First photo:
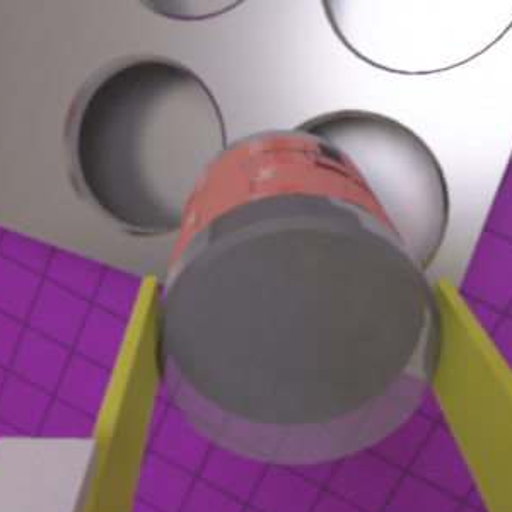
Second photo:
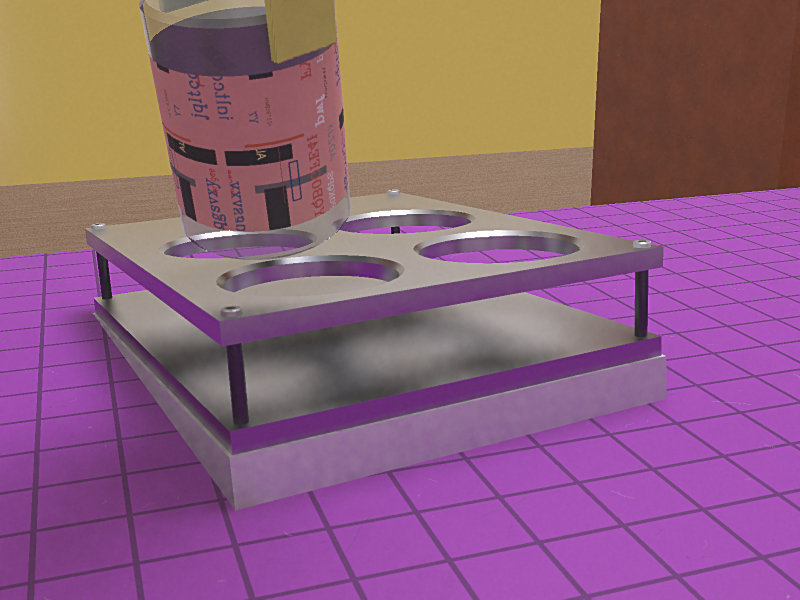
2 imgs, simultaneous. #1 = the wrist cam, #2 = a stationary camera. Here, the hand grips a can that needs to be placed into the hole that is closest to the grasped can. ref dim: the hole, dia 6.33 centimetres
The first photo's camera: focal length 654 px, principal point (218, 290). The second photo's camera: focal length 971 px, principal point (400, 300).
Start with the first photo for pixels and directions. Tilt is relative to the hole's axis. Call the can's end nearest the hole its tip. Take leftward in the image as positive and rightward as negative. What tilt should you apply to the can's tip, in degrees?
-16°
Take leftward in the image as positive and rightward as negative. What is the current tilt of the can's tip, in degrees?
16°
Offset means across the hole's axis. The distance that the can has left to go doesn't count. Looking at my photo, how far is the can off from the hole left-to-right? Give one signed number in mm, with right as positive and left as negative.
-19 mm
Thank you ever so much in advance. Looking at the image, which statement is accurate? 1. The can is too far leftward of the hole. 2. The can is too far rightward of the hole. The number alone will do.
1
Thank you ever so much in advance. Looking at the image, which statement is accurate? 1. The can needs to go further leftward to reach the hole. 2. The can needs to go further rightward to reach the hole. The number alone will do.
2
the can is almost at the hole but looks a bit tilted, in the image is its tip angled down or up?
its tip is angled up.
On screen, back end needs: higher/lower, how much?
Higher, 15°
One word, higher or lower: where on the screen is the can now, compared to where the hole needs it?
lower
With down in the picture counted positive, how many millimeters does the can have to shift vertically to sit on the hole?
-3 mm
